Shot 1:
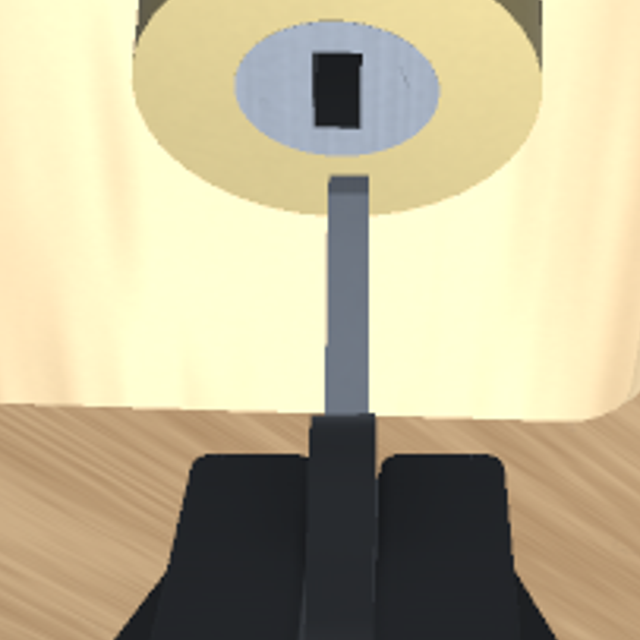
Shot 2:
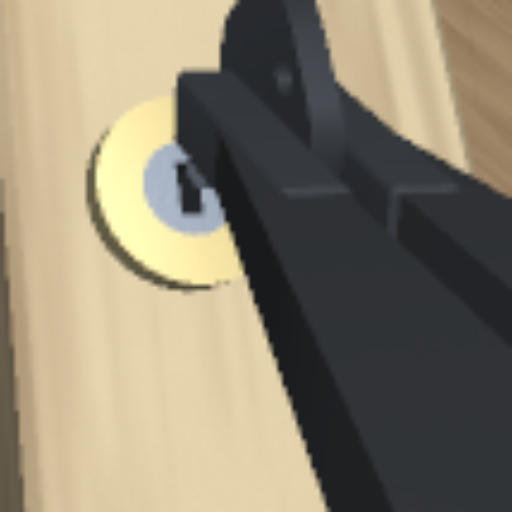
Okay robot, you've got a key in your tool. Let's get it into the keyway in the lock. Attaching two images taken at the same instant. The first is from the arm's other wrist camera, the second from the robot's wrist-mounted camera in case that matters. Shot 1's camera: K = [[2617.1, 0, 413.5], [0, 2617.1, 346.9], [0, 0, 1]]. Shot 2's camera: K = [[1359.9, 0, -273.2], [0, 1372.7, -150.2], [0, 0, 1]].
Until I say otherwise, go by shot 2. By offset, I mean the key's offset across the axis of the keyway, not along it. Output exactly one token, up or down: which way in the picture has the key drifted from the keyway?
up

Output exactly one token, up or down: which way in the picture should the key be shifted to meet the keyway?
down

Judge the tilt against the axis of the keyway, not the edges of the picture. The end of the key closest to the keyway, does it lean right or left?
It leans right.

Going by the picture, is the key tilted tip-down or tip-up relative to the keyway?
tip-down

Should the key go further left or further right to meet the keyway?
right

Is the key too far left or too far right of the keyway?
left

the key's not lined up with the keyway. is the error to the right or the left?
to the left
